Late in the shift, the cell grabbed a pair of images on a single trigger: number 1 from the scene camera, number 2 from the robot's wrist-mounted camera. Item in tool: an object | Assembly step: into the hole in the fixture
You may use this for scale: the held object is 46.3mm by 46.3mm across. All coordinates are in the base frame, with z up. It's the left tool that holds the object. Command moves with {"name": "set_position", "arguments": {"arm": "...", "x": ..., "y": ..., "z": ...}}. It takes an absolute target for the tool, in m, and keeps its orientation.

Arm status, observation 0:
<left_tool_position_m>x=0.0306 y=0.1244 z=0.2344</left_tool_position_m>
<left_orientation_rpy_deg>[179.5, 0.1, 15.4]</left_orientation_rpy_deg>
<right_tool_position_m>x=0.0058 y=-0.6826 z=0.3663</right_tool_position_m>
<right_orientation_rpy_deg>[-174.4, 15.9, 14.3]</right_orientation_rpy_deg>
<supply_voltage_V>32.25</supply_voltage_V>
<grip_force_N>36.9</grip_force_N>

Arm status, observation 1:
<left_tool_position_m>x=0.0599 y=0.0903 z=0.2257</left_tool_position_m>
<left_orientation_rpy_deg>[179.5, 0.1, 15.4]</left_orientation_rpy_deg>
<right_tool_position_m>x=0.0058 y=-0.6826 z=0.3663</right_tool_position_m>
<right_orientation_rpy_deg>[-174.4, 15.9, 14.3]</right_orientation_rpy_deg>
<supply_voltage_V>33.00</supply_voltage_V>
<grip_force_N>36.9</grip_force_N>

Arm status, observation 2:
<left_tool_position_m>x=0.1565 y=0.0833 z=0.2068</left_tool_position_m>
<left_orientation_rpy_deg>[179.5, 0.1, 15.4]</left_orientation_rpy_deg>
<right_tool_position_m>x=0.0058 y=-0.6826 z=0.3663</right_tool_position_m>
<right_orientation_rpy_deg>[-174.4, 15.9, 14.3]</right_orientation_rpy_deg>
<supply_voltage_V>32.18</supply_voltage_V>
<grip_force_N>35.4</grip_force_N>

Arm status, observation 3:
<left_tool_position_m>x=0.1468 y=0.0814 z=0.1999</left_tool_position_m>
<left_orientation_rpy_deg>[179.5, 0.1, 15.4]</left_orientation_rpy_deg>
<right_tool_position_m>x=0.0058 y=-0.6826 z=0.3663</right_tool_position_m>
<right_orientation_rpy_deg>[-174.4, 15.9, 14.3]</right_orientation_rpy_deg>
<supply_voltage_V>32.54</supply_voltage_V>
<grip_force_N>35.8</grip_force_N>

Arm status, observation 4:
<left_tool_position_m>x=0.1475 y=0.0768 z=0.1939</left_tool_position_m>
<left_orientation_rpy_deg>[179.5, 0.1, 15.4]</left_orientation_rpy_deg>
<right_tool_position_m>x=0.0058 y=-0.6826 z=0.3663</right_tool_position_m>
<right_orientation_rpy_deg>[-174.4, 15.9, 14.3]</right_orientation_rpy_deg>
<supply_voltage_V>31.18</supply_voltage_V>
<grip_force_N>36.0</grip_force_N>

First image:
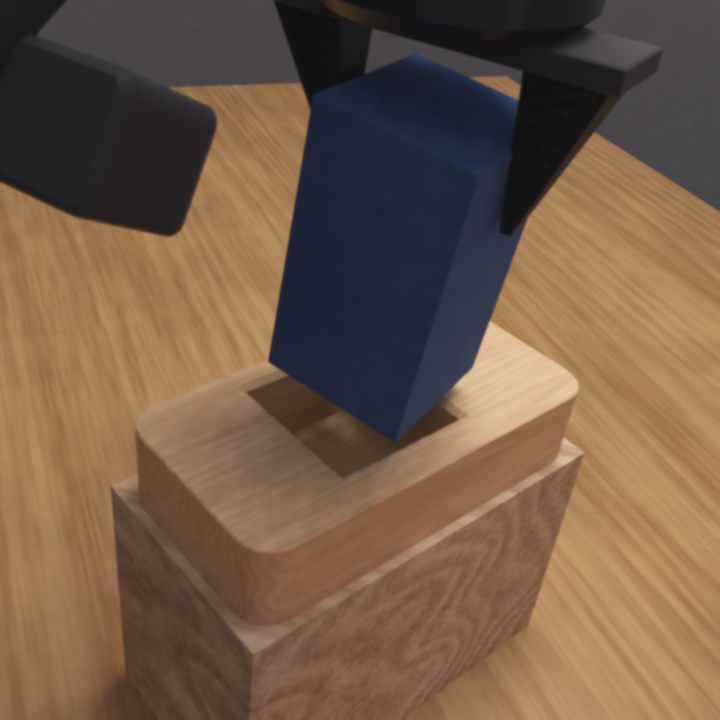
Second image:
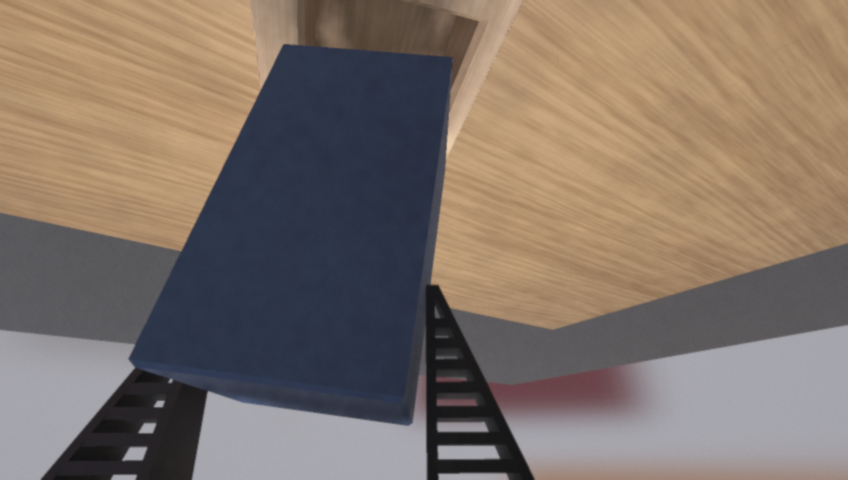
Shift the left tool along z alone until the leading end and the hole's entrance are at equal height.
{"name": "set_position", "arguments": {"arm": "left", "x": 0.1475, "y": 0.0768, "z": 0.1838}}
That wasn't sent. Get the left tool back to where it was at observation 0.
{"name": "set_position", "arguments": {"arm": "left", "x": 0.0306, "y": 0.1244, "z": 0.2344}}
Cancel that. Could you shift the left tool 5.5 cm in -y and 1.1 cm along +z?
{"name": "set_position", "arguments": {"arm": "left", "x": 0.1475, "y": 0.0218, "z": 0.2049}}
